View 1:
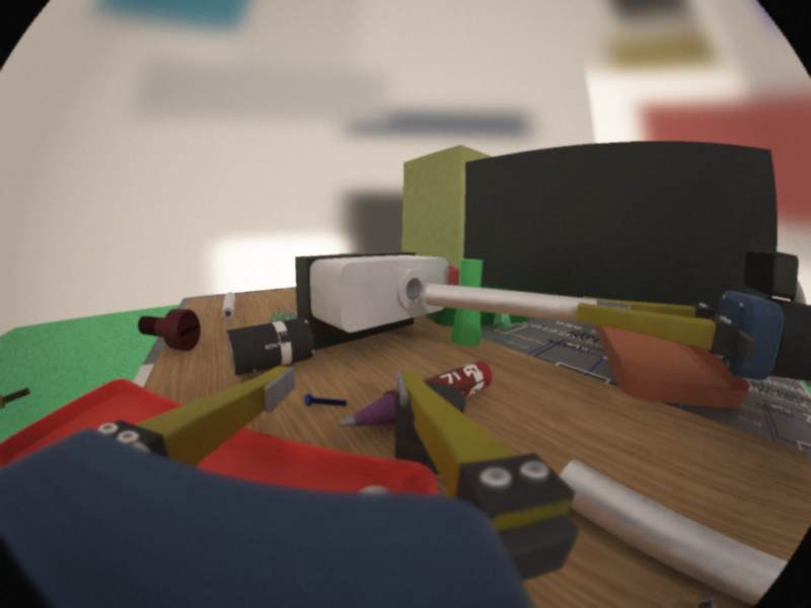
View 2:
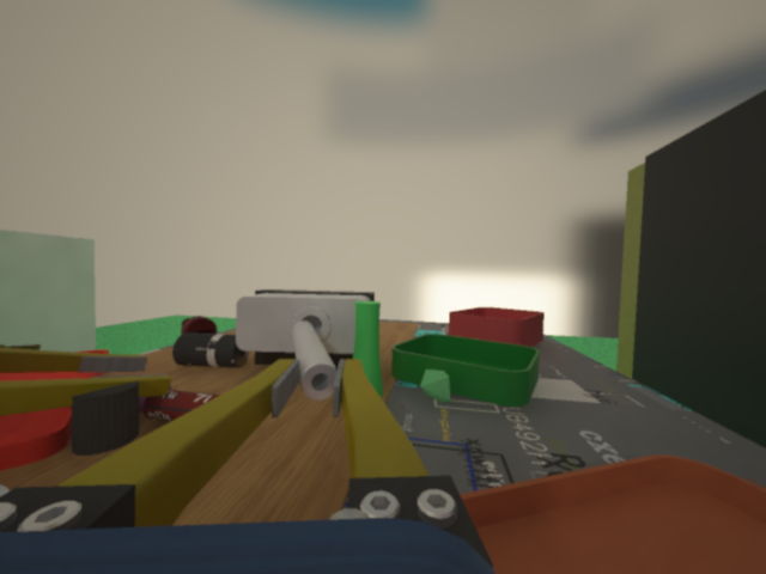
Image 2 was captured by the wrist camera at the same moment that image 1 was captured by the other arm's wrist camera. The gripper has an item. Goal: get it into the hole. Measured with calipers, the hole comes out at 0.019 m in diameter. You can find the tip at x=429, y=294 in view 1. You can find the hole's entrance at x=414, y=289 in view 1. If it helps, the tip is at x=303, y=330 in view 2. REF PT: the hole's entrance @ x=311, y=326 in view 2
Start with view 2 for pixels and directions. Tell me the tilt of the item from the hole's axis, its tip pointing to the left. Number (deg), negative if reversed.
+18
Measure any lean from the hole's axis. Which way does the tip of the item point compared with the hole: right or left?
Left
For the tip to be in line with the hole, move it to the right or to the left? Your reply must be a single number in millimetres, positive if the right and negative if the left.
+2.5
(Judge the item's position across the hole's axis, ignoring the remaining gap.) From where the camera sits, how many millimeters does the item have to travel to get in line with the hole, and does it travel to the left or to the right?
2.5 mm, to the right
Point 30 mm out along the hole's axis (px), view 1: x=443, y=294
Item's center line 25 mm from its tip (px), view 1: x=460, y=297
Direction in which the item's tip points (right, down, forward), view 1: [-0.89, -0.10, 0.44]
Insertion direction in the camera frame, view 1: [-0.70, -0.16, 0.69]
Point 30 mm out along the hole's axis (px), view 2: x=302, y=332
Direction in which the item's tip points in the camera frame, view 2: [-0.31, -0.04, 0.95]
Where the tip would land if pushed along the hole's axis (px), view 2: x=308, y=327
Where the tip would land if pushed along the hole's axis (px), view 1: x=412, y=291
